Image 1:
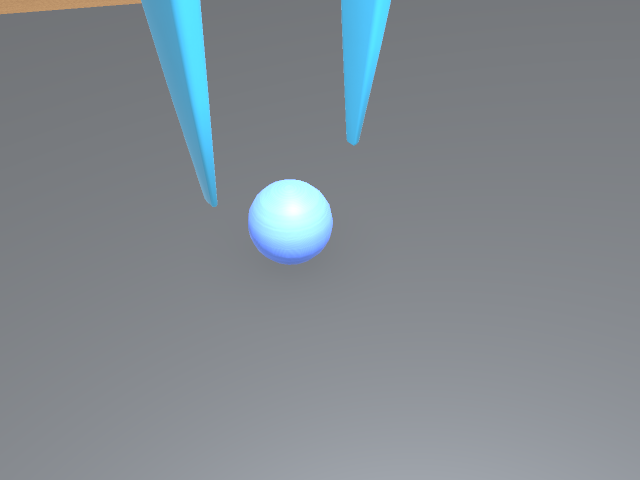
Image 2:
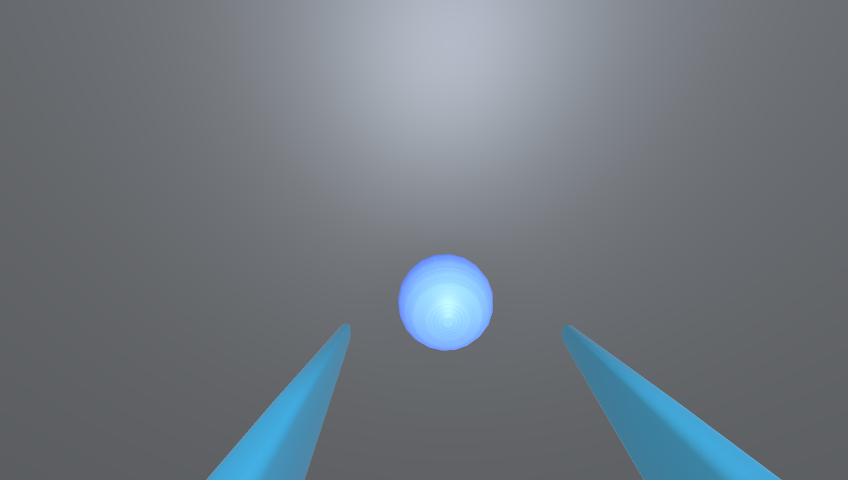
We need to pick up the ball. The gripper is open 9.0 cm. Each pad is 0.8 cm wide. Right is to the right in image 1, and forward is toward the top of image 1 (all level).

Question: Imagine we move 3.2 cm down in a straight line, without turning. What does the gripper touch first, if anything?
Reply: Nothing
